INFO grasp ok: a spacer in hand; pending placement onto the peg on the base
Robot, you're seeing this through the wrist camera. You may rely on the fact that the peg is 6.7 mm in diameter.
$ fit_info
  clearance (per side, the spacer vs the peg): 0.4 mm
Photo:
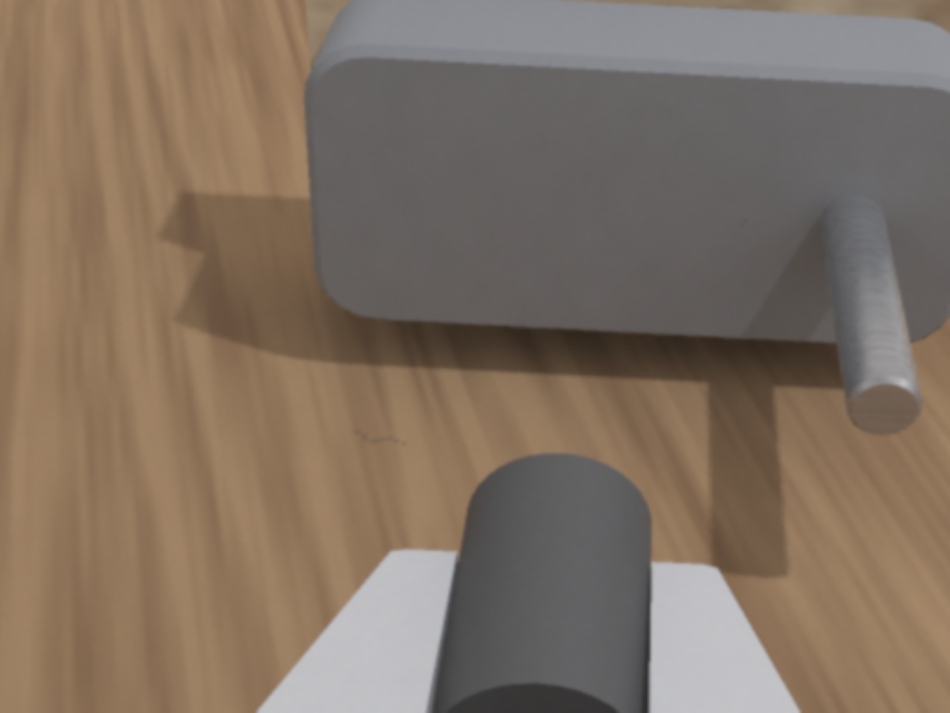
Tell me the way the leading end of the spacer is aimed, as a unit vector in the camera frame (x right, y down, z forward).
[0.02, -0.46, 0.89]

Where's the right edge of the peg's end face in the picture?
(918, 408)

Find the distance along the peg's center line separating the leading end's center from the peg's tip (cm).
1.59 cm

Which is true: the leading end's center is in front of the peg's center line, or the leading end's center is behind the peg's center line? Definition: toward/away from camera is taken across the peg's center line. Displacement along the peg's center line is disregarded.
In front

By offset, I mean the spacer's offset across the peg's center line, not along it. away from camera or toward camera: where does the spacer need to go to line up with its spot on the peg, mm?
away from camera, 3.4 mm

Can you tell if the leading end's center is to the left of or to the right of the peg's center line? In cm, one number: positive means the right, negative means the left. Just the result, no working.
-2.75

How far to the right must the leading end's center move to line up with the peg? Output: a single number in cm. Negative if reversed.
2.75

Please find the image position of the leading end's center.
(559, 521)

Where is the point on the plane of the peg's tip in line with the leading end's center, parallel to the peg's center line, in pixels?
(571, 389)

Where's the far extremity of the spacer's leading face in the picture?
(566, 588)

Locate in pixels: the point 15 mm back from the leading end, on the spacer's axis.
(544, 677)
